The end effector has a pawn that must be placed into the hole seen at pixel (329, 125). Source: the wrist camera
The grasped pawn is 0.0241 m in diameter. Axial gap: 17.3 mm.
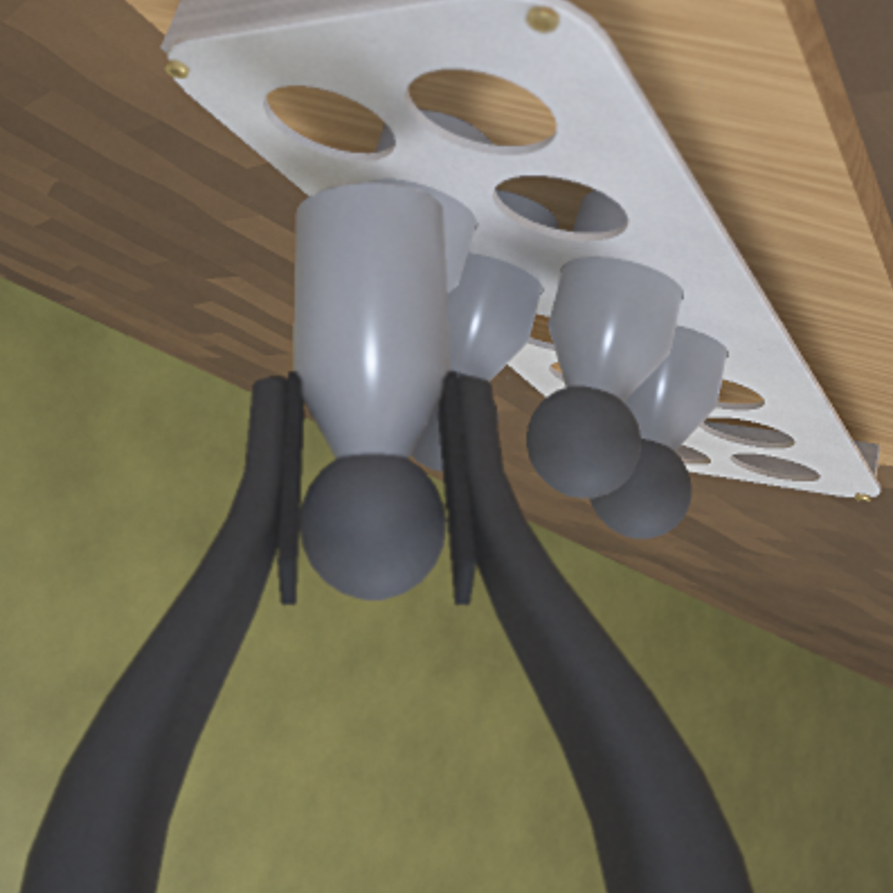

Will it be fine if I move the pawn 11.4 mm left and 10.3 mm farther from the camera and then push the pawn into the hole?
No. Swing the pawn's back end 17° left and 3° farther from the camera, pivoting on its leading end. Then make that move, and slide it straight in.

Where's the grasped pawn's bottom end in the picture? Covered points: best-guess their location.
(370,212)

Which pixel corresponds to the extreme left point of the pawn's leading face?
(299,208)

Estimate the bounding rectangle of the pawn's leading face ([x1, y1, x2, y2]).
[299, 182, 440, 239]

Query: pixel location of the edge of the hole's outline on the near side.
(337,93)

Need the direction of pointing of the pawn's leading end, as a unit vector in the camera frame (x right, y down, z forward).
[0.00, -0.94, 0.33]

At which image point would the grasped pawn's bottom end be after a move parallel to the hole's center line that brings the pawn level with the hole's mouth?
(400,121)

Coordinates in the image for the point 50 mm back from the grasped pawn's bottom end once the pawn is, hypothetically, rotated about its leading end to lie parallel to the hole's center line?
(270,510)

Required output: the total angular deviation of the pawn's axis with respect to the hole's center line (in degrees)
18°
